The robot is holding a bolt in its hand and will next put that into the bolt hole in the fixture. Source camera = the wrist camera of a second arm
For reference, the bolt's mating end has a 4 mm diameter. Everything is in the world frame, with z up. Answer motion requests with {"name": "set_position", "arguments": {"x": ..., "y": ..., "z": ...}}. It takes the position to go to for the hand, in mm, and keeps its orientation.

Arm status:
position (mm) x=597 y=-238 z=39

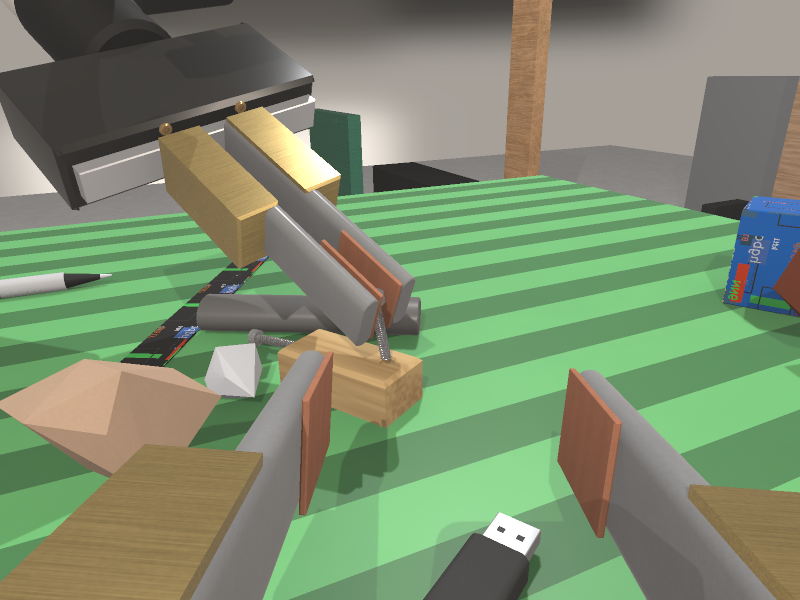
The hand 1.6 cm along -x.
{"name": "set_position", "arguments": {"x": 581, "y": -238, "z": 39}}
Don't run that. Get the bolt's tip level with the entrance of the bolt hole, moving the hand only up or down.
{"name": "set_position", "arguments": {"x": 597, "y": -238, "z": 39}}
